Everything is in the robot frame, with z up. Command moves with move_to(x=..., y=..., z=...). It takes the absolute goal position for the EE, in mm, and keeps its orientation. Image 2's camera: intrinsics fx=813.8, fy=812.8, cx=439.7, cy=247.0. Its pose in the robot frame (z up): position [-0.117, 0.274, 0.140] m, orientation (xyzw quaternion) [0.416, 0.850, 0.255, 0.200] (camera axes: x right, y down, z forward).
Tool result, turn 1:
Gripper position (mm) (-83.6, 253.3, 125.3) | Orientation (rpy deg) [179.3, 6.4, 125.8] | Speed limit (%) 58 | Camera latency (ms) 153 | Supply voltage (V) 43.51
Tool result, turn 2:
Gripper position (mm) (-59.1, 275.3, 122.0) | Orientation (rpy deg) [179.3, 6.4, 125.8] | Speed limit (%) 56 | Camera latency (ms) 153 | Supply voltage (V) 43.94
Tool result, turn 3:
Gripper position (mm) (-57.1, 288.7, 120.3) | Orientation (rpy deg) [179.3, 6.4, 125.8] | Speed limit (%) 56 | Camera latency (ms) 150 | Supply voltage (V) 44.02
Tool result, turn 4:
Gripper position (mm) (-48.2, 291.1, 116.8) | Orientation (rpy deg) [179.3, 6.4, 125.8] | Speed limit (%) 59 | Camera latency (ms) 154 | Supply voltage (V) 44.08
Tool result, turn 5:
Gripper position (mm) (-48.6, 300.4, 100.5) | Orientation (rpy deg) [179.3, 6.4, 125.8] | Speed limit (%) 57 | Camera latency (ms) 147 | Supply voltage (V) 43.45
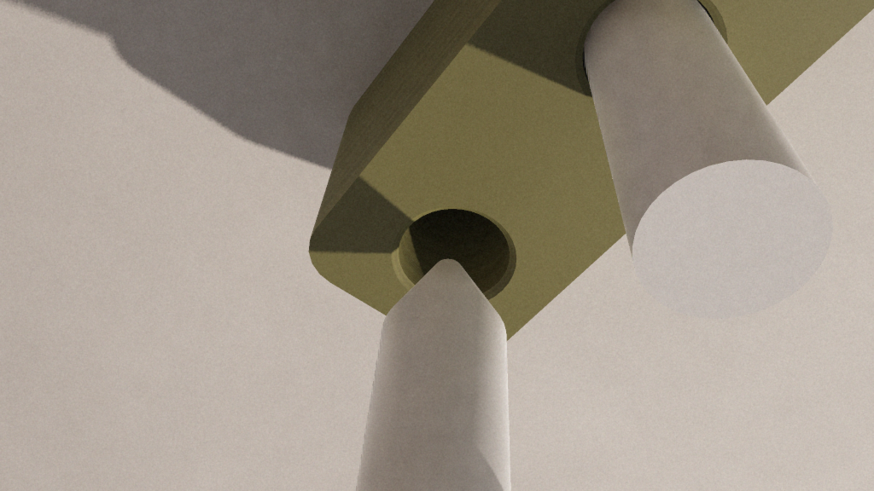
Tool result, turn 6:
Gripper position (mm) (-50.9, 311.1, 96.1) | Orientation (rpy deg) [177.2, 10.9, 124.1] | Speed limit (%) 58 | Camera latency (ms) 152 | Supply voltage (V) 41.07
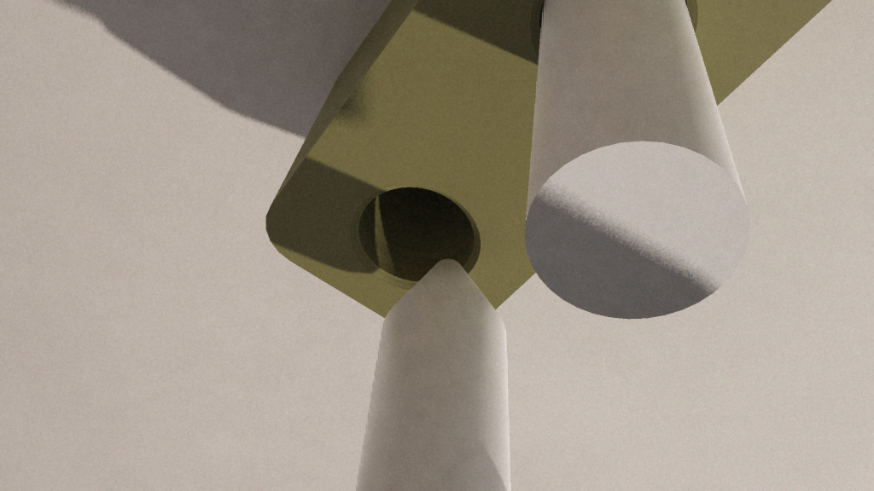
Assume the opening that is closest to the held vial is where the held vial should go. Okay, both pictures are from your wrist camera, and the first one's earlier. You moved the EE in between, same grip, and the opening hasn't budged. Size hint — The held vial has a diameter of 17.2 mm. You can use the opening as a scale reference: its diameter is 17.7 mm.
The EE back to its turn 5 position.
move_to(x=-48.6, y=300.4, z=100.5)
